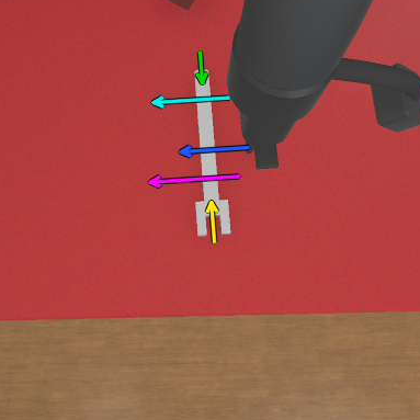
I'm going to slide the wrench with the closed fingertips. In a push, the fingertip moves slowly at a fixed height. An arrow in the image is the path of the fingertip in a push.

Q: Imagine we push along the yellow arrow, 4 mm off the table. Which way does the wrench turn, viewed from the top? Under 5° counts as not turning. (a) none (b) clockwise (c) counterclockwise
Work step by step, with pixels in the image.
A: The push goes from (214, 242) to (211, 202).
In the image, it goes mostly up.
The center of mass is at (208, 157).
The push's line passes through the center of mass.
Pushing up, through the center of mass, slides it with almost no turn.
Answer: a
